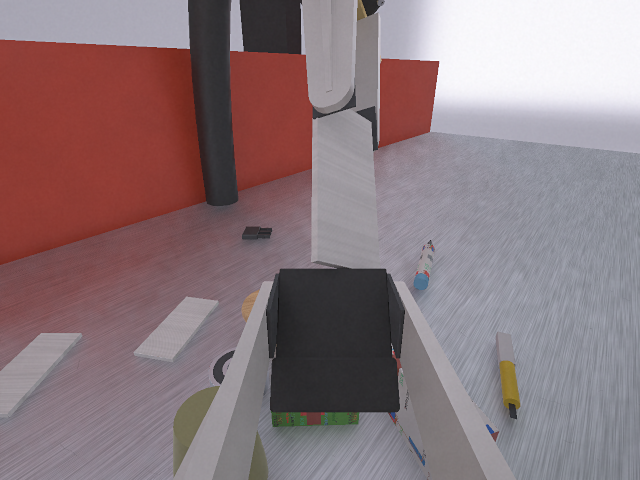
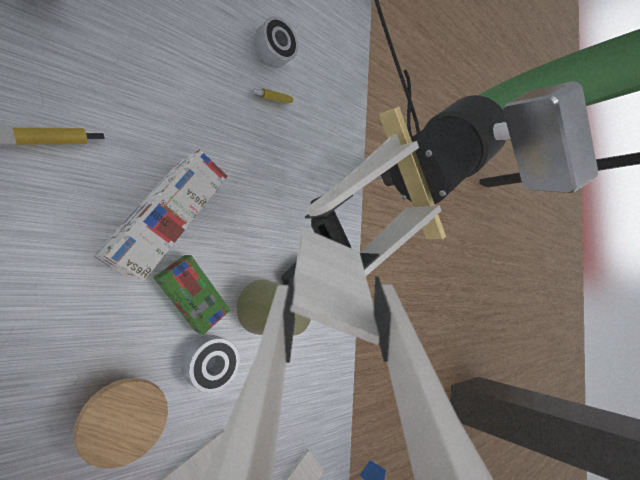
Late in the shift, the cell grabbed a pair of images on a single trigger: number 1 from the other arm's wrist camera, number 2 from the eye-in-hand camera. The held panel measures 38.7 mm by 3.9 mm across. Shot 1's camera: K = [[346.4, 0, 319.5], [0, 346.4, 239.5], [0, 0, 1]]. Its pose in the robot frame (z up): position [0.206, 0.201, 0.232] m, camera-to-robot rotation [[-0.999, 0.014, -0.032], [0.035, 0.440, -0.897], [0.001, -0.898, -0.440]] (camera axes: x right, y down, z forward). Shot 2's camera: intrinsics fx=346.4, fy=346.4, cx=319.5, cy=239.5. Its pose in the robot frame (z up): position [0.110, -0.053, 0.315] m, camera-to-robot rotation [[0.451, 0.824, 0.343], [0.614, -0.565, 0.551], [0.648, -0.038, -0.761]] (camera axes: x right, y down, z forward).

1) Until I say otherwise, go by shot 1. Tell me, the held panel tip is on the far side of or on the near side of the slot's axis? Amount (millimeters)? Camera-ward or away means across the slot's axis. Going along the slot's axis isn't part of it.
Near side, 0.5 mm
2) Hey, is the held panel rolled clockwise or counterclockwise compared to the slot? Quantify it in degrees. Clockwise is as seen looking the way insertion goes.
Counterclockwise, 40.2°
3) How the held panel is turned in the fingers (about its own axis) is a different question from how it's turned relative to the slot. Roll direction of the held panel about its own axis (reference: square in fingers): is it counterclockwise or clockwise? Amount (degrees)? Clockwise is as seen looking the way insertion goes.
Clockwise, 25.4°
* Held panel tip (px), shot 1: [348, 269]
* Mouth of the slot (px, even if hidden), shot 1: [332, 271]
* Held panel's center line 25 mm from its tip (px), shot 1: [346, 217]
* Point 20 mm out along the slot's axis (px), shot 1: [332, 229]
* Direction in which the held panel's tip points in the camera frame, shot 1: [0.00, 0.94, -0.34]
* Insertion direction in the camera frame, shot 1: [0.00, 0.94, -0.34]
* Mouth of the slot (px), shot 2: [333, 252]
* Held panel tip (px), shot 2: [330, 242]
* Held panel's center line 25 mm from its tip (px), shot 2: [331, 259]
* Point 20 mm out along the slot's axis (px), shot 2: [334, 265]
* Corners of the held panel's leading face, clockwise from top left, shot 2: [303, 228], [359, 252], [356, 257], [301, 233]
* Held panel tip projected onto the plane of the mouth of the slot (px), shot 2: [330, 242]
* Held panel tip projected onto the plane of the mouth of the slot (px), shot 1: [348, 271]
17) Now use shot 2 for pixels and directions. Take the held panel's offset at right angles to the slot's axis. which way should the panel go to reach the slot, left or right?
right
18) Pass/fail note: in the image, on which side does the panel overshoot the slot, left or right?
Left
